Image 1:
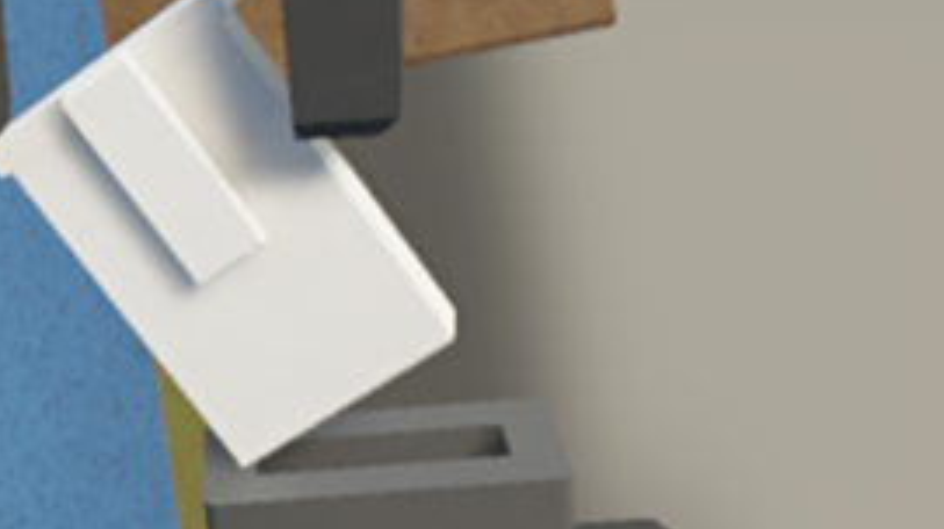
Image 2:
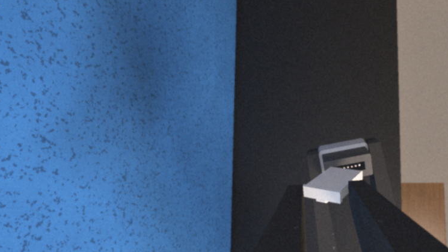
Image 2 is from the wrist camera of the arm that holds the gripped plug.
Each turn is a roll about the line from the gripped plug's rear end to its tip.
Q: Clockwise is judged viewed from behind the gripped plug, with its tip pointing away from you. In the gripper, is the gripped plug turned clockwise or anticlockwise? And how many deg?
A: clockwise, 0.8°

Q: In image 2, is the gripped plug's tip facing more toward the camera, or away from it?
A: away
